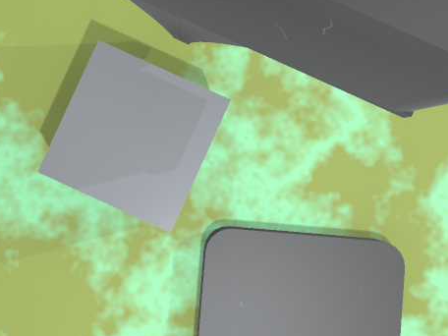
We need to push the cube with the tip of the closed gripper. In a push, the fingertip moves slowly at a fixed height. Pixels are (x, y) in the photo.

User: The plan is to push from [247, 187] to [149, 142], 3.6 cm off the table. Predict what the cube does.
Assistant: It slides along with almost no turn.
